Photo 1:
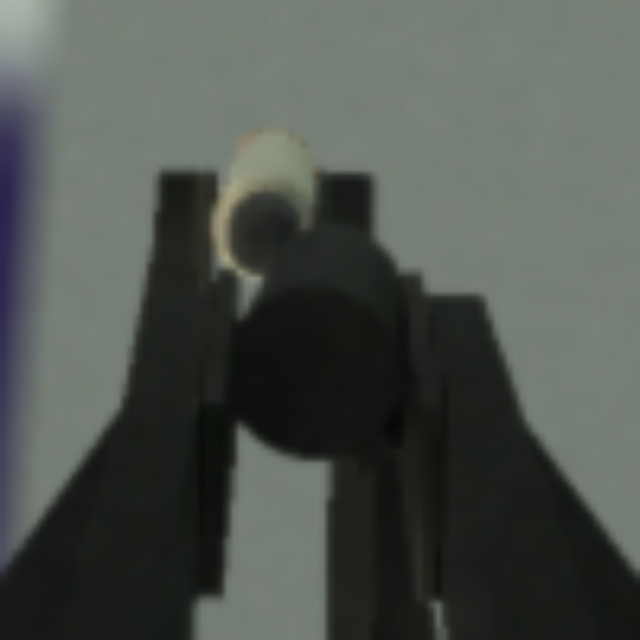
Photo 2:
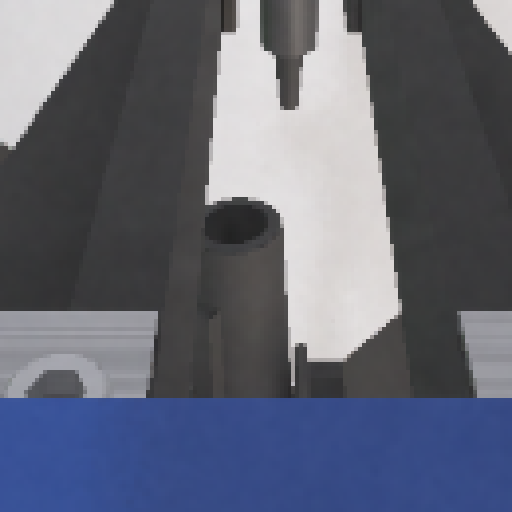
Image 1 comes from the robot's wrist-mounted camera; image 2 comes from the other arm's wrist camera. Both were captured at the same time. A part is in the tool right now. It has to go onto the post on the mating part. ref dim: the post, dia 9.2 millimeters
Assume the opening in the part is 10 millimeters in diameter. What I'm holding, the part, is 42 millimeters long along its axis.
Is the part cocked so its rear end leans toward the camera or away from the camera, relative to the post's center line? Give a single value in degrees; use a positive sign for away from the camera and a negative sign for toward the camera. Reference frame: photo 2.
0
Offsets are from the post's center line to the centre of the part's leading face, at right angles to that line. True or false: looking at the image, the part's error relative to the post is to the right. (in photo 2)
False
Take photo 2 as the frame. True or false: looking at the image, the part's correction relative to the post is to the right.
True
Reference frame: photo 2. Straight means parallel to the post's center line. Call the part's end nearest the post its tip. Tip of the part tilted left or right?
Left
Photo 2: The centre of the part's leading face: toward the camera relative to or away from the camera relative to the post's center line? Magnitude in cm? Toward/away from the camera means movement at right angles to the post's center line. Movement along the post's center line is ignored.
0.14 cm toward
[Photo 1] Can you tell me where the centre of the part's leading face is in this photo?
(333, 291)
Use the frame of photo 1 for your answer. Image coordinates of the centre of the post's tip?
(260, 252)
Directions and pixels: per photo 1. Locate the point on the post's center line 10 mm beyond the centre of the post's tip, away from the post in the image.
(257, 265)
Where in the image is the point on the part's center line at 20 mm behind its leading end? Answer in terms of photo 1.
(325, 324)
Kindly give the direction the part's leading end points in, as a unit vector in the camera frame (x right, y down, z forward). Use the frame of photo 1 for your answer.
[0.05, 0.00, 1.00]
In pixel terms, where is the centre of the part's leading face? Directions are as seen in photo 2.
(234, 223)
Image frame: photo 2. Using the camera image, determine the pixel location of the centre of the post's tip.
(288, 106)
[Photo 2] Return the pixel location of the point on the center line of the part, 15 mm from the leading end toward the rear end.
(240, 317)
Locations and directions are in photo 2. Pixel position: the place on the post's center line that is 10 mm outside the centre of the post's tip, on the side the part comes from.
(288, 170)
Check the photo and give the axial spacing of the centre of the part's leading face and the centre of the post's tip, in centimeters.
1.74
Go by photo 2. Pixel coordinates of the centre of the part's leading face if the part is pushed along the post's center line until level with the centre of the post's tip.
(234, 111)
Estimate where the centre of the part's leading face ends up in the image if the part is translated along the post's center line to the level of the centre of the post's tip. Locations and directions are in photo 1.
(330, 267)
